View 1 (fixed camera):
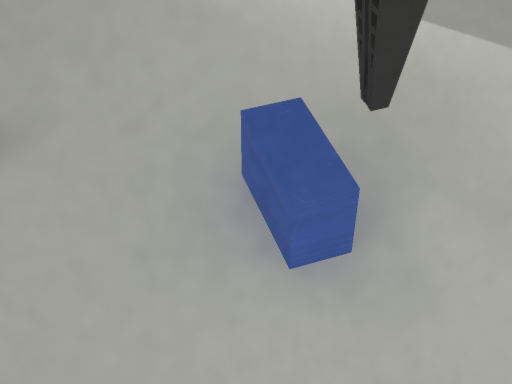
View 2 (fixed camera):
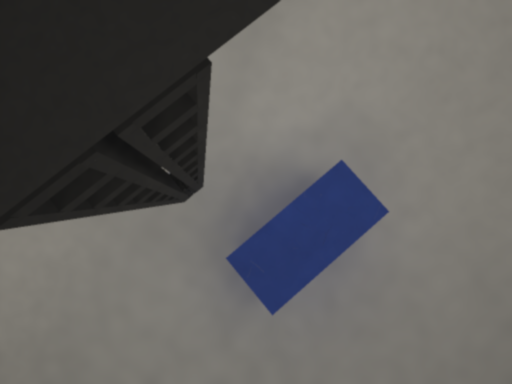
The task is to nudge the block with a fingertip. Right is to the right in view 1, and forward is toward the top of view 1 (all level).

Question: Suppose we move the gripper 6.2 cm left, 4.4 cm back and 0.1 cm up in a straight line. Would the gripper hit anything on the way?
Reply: Yes.
